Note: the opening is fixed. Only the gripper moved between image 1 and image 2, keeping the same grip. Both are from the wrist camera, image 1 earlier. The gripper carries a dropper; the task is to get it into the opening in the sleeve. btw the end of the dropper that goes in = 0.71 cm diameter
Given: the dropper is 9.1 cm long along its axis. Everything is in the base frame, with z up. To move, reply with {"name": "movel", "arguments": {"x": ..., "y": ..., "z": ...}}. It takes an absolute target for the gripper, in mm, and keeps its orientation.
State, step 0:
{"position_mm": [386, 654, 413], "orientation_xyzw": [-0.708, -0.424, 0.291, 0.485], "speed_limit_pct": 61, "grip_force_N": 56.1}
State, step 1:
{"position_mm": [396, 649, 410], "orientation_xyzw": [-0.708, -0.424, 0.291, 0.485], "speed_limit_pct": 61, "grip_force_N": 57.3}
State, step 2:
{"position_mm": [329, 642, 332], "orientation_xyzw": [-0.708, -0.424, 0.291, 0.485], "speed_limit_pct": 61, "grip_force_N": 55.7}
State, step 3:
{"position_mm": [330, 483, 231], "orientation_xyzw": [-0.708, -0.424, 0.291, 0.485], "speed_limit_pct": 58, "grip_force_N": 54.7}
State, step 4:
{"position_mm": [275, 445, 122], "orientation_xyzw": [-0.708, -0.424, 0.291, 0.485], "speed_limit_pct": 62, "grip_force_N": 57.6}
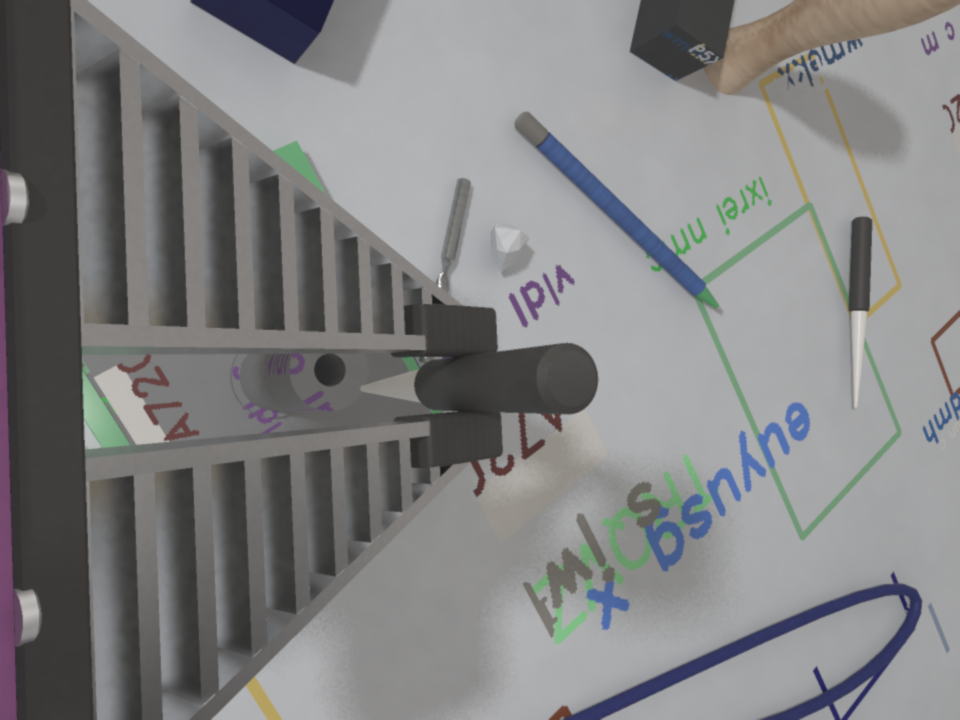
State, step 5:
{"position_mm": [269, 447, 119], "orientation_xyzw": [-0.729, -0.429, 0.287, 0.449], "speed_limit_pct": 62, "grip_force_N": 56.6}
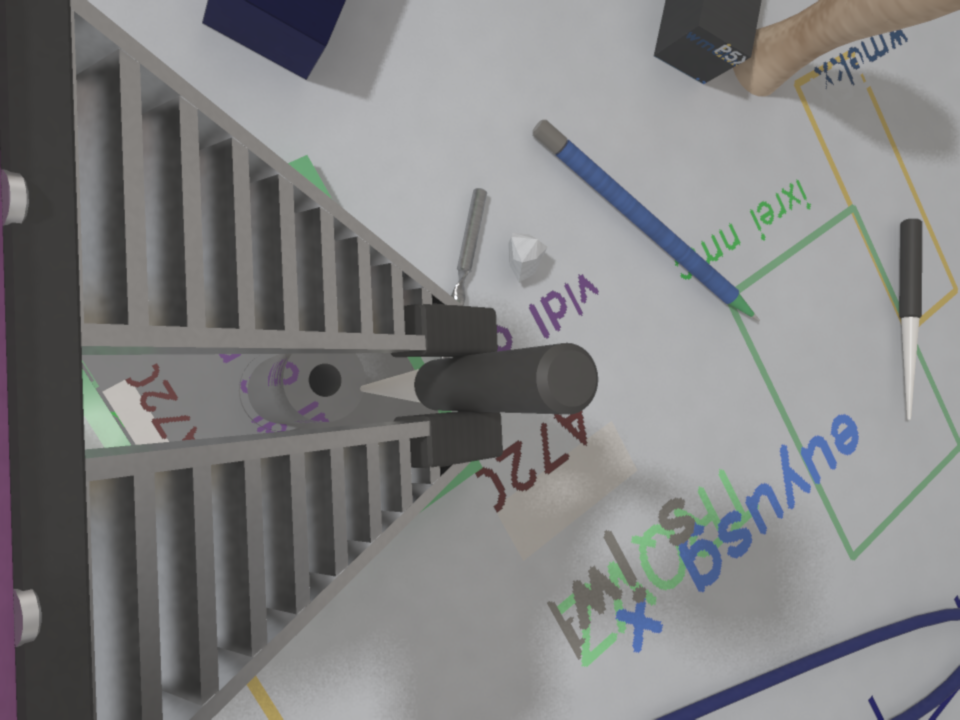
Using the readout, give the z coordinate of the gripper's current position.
119
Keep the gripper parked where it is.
{"name": "movel", "arguments": {"x": 269, "y": 447, "z": 119}}
